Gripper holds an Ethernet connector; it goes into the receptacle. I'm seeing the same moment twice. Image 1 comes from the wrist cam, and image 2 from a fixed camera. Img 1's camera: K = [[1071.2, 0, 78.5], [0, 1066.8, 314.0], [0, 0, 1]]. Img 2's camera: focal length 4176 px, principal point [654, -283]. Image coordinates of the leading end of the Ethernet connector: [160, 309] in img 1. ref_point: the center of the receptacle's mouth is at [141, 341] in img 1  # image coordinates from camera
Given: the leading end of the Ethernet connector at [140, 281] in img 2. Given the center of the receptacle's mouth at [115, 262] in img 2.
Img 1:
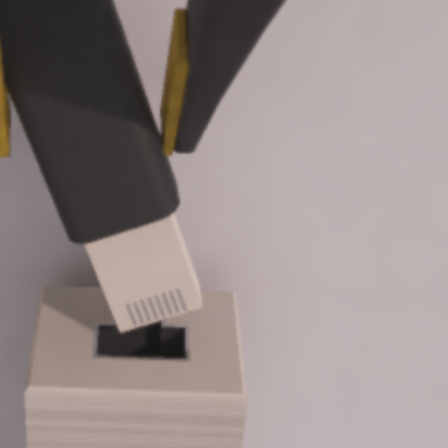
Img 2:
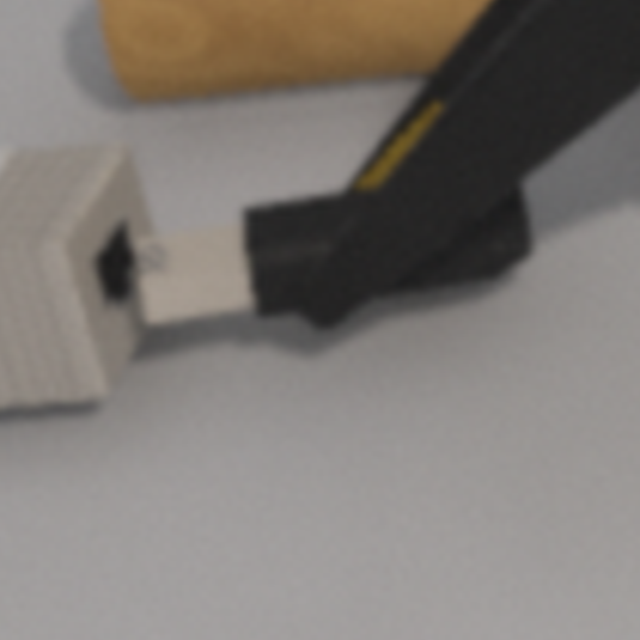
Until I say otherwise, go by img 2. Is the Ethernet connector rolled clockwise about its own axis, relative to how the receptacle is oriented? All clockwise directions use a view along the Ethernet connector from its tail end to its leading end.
no
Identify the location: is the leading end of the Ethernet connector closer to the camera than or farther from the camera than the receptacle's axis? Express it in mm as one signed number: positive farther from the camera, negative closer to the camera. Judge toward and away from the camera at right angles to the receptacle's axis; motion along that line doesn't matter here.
-1.2
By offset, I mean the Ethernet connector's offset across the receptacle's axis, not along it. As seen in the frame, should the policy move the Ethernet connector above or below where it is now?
Above
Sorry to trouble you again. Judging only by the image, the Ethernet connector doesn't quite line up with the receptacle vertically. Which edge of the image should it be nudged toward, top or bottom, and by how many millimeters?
Top, 2.9 mm
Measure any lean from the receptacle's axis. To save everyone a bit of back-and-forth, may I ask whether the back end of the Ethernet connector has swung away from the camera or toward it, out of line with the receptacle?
Away
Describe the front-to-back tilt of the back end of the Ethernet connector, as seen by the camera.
Leaning away from the camera
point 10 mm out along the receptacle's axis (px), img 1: [143, 281]
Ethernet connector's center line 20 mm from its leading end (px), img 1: [112, 180]
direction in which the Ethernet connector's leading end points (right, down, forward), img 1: [0.34, 0.82, 0.46]
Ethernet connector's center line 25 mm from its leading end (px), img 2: [321, 251]
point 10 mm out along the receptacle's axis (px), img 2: [182, 256]
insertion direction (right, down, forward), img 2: [-0.95, 0.12, 0.27]
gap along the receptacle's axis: 4.2 mm
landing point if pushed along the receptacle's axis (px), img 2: [113, 283]
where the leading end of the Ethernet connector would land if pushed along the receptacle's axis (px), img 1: [159, 333]
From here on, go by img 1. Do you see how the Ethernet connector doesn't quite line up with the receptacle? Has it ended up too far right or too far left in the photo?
It's ended up too far right.
